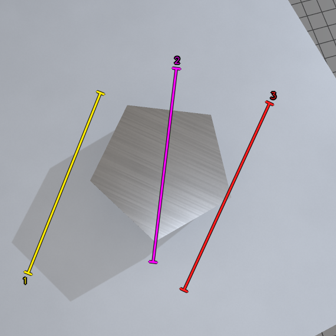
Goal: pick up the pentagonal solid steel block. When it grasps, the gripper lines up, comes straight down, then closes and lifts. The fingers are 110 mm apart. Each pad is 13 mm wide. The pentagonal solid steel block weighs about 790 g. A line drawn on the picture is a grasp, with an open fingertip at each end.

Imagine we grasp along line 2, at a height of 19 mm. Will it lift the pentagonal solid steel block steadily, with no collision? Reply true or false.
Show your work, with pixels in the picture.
Open fingertips: (153, 262) and (176, 68)
Way in: clear.
The fingers overlap it by 10 mm from their tips.
Width at the pads: 69 mm
Once gripped, the pads press on it head-on.
Weight: about 790 g
Center of mass: (160, 171), 3 mm horizontally from the middle of where it's gripped
The pads can hold that.
Answer: true
